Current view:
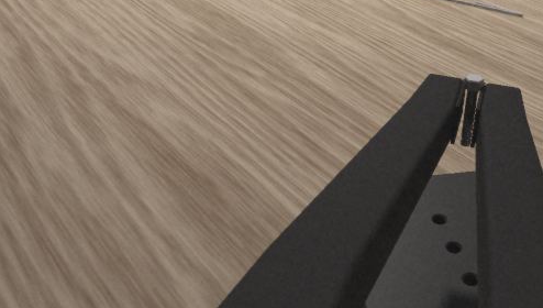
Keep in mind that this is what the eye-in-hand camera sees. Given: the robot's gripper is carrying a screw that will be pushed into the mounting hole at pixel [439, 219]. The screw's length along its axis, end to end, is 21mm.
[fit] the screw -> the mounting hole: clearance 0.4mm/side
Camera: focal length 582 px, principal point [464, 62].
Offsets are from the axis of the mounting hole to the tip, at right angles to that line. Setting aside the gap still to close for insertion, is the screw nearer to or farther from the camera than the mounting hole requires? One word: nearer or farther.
farther
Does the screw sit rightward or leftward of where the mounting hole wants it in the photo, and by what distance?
Rightward, 4 mm
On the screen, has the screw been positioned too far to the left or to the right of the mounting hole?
It has been positioned too far to the right.
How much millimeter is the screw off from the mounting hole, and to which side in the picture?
4 mm to the right
